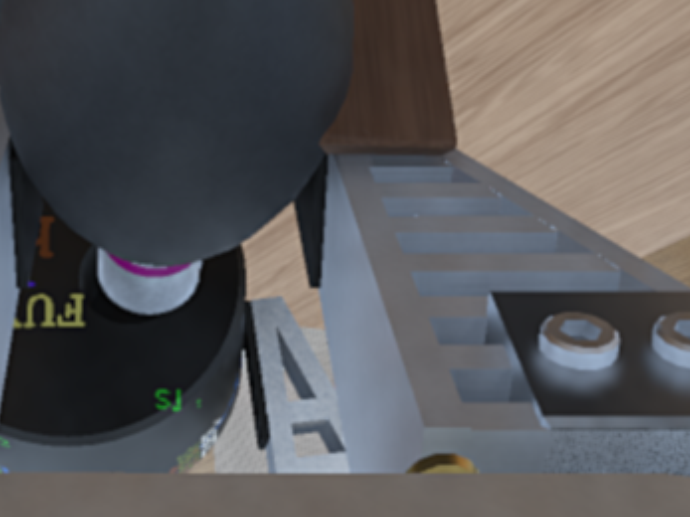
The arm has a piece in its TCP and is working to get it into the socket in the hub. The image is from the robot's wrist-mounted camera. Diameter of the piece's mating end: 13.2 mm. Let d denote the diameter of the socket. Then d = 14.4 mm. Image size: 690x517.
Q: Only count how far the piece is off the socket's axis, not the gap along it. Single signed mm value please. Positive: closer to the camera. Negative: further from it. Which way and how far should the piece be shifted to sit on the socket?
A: -3.8
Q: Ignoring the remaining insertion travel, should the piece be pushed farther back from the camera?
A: Yes.
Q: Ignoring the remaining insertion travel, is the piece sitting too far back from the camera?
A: No.
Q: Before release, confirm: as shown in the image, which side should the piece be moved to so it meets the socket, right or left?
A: Left
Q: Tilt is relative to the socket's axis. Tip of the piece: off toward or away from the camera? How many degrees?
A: Toward, 5°
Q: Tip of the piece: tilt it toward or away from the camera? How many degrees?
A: Away, 5°
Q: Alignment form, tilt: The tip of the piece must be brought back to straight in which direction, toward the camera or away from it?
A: The tip must be brought back 5° away from the camera.
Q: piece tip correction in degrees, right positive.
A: 7
